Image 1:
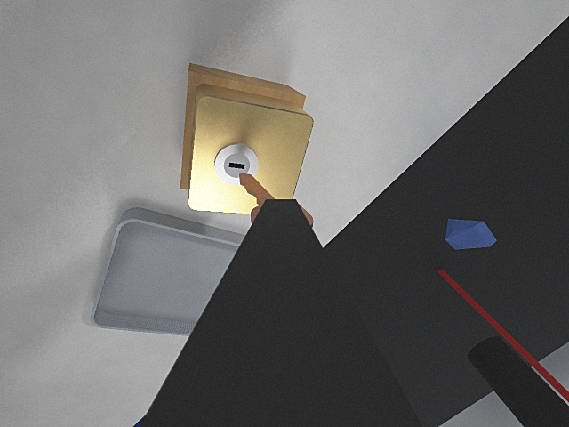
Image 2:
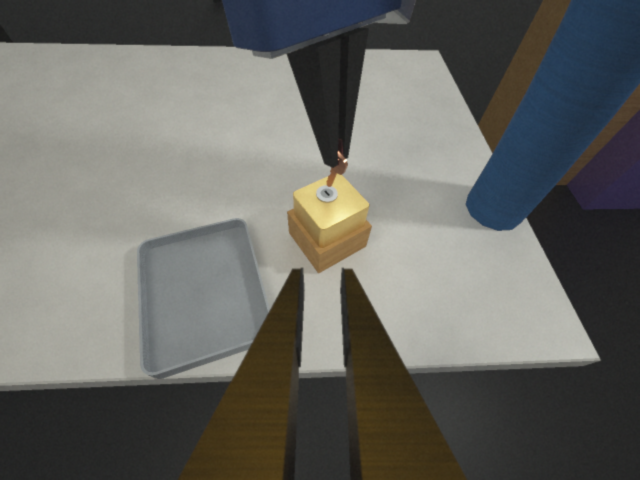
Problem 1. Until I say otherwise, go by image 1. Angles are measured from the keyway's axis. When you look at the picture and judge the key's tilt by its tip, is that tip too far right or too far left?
The tip is too far left.
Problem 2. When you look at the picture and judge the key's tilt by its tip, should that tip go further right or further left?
The tip should go further right.
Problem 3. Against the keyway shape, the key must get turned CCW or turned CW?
CW
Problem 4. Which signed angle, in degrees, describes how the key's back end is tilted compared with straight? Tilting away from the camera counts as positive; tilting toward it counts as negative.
+6°
